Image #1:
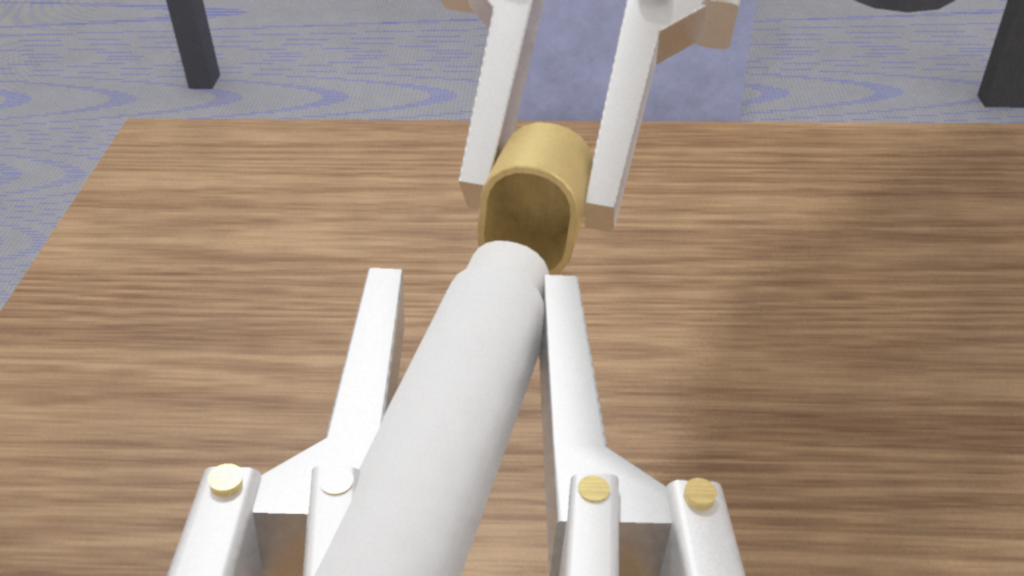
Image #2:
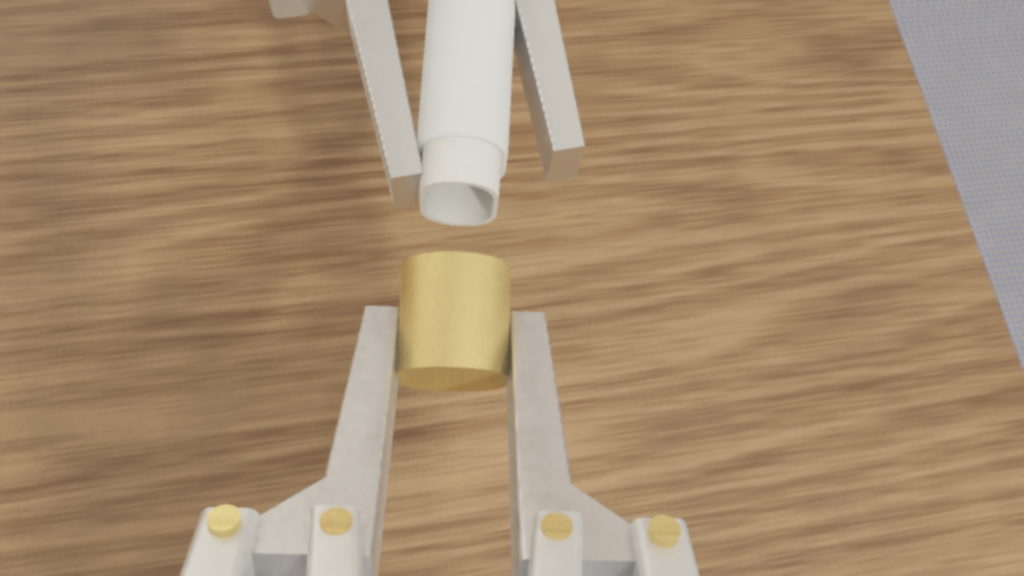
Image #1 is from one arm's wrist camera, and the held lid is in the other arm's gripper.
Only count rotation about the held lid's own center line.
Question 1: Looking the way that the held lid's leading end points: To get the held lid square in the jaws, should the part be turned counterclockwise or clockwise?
clockwise
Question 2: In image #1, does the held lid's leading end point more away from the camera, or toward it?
toward
